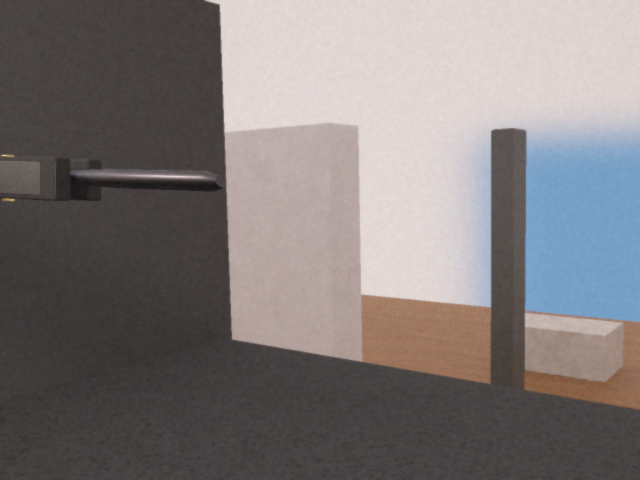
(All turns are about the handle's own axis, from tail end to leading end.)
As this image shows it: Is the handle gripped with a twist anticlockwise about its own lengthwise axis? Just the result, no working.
No

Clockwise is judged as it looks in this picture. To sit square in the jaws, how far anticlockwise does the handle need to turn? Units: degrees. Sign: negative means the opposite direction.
15.2
